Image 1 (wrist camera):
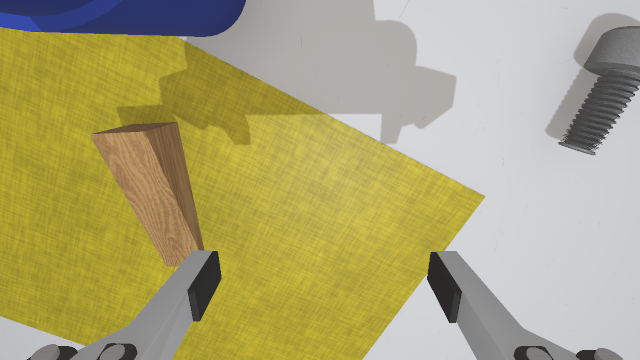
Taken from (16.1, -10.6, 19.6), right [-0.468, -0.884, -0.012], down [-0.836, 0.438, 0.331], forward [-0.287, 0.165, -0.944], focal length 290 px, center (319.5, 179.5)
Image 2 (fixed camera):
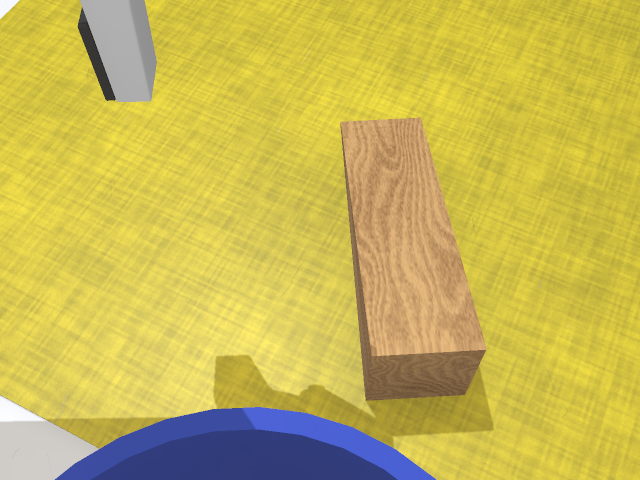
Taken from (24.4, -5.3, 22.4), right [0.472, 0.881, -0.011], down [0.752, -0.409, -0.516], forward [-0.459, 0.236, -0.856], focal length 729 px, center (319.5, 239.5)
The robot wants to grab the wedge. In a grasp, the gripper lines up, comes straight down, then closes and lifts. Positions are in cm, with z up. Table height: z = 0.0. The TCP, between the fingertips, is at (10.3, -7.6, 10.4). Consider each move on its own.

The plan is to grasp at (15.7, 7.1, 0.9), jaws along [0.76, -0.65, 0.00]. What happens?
The fingers miss it, and close on air.

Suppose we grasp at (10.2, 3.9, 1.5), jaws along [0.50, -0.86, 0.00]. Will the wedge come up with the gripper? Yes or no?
No

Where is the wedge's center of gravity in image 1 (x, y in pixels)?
(158, 185)

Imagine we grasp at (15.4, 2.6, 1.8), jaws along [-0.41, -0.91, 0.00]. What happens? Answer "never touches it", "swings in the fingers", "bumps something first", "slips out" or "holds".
holds

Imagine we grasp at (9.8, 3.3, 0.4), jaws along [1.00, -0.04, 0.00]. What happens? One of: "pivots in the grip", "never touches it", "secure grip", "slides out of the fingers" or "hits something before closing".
hits something before closing

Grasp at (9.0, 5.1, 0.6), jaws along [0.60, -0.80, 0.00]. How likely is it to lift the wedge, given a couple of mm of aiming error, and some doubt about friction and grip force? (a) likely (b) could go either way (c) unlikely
c

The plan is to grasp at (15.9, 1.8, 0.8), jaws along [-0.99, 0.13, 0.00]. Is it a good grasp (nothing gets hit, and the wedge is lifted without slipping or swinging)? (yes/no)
no

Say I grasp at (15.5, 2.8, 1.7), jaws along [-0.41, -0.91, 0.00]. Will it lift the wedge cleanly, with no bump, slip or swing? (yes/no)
yes

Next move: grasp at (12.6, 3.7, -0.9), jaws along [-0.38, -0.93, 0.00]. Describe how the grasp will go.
A finger hits the table on the way in.

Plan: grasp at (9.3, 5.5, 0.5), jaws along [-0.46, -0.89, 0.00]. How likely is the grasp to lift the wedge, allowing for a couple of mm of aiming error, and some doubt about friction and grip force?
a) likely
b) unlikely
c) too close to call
c
